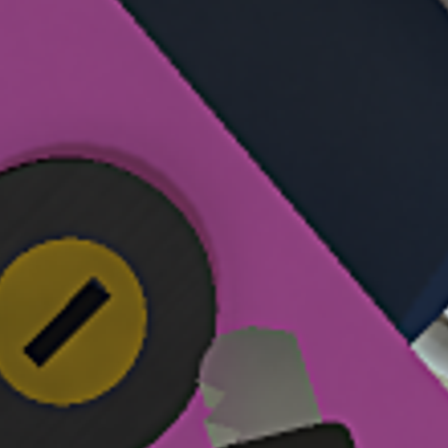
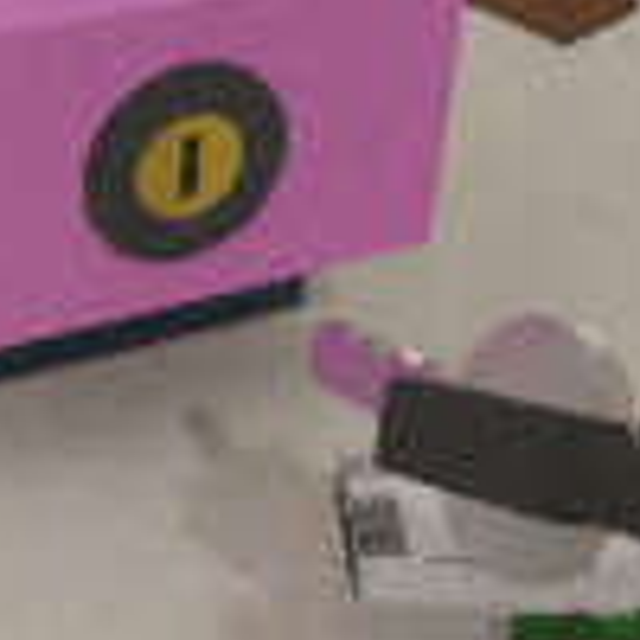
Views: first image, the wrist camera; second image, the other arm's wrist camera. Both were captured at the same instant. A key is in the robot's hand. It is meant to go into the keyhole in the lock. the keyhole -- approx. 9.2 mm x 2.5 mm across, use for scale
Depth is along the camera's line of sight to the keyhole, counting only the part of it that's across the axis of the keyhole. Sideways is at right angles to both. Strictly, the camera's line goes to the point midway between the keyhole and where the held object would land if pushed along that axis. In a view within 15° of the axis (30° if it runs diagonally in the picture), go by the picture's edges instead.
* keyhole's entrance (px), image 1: (66, 322)
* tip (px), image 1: (237, 343)
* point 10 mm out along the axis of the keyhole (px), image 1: (103, 346)
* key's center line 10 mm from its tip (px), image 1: (254, 406)
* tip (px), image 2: (319, 339)
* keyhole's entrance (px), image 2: (189, 166)
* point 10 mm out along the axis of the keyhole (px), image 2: (226, 206)
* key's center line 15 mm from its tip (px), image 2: (385, 373)
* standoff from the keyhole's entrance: 31.7 mm
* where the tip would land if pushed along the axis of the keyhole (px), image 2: (194, 202)
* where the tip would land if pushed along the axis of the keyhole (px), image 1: (103, 269)
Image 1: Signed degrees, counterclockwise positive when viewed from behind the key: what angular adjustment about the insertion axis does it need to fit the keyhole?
+22
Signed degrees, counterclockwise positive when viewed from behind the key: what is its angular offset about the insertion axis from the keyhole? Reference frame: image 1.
-22
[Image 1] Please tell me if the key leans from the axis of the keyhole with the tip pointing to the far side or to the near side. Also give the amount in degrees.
far side, 4 degrees
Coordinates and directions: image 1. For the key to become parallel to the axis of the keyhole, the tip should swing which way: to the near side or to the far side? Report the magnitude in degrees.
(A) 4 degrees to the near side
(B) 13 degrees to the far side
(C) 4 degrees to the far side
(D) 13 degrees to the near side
A
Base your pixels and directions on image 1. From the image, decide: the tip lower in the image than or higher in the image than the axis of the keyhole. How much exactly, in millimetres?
higher, 5.8 mm
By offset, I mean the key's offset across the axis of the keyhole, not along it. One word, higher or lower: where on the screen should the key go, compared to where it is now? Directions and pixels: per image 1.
lower
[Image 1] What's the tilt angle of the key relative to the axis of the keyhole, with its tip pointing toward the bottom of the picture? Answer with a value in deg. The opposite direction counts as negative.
-20
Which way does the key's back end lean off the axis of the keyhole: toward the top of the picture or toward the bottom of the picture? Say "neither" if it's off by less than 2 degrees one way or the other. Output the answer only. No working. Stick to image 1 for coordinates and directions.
down
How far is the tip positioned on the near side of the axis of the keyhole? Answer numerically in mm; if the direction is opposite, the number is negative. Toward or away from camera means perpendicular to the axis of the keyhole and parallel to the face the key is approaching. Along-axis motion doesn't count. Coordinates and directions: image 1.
-0.5
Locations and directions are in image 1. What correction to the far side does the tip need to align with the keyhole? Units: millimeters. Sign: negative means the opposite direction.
-0.5
